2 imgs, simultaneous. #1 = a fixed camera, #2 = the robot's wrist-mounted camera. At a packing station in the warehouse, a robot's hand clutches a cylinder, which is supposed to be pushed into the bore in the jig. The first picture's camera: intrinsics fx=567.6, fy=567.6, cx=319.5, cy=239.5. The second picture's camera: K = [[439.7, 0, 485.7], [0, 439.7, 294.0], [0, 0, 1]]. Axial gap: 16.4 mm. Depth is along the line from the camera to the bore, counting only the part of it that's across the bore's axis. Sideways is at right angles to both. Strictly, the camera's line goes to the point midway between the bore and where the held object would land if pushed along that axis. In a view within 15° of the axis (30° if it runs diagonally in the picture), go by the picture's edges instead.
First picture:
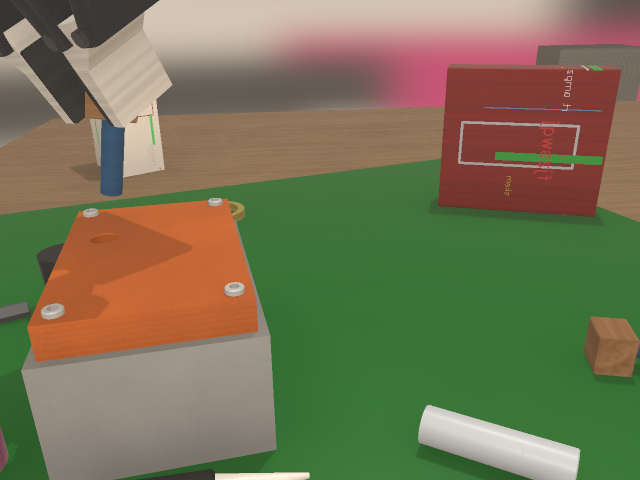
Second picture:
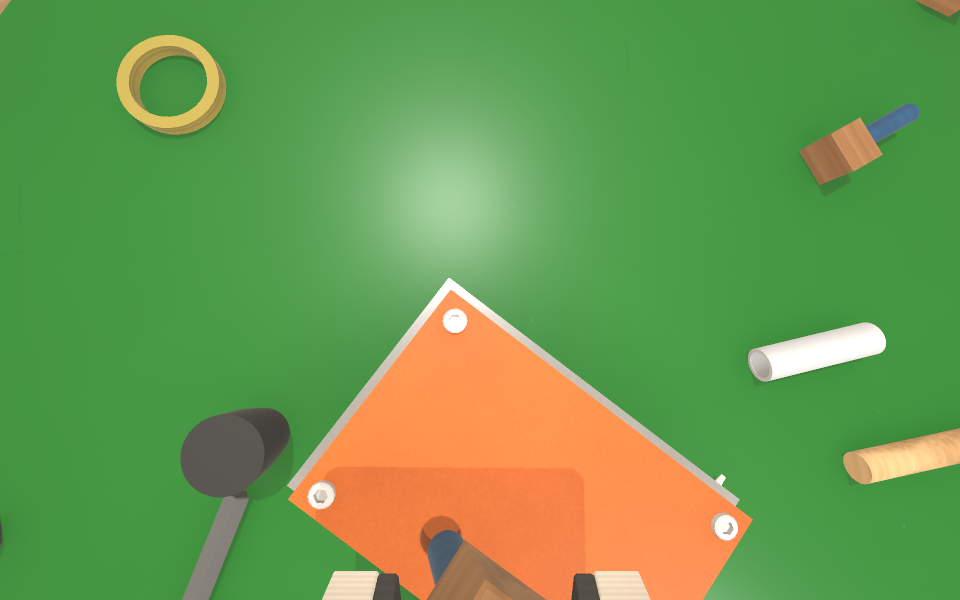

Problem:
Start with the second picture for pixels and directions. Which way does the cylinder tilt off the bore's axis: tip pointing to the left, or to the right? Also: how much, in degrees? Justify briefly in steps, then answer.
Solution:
Tip at (446, 550)
10 mm back along its center line: (454, 572)
If it were straight, that would be at (445, 579)
The difference has a component of 8.7 px to the right
At about 5.8 px/mm, that's 8.7 / 5.8 = 1.5 mm
Its tail end leans asin(1.5 / 10) = 9° that way, so its tip points to the left
So: left, 9 deg

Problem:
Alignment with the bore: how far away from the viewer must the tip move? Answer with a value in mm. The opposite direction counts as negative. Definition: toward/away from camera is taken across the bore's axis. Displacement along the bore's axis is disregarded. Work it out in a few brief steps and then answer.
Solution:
The second picture: tip at (446, 550), bore at (440, 537)
The first picture: tip at (111, 192), bore at (104, 238)
Let g be the gap along the axis, d the offset away from the second picture's camera, and s the offset to the right in the second picture
s ≈ 1.4 mm
In the second picture it looks 2.2 mm out along the axis: 0.4 g + 0.91 d - 0.01 s = 2.2
In the first picture it looks 15.6 mm out along the axis: 0.94 g - 0.15 d - 0.32 s = 15.6
Solving: g = 16.3 mm, d = -4.7 mm
So: 4.7

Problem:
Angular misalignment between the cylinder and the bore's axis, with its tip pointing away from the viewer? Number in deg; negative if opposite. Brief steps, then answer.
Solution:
Tip at (446, 550)
10 mm back along its center line: (454, 572)
If it were straight, that would be at (445, 579)
The difference has a component of 6.6 px toward the viewer
At about 6.1 px/mm, that's 6.6 / 6.1 = 1.1 mm
Its tail end leans asin(1.1 / 10) = 6° that way, so its tip points away from the viewer
So: 6
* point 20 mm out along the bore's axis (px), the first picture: (94, 185)
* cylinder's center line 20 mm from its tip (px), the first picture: (112, 137)
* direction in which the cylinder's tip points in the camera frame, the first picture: [-0.17, 0.90, 0.40]
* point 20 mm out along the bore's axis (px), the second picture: (437, 587)
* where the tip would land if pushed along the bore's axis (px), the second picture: (447, 516)
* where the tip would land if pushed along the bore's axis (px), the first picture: (118, 235)

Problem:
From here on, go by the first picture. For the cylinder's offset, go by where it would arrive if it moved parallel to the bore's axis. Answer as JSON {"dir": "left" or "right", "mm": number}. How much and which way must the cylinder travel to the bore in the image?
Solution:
{"dir": "left", "mm": 5.0}
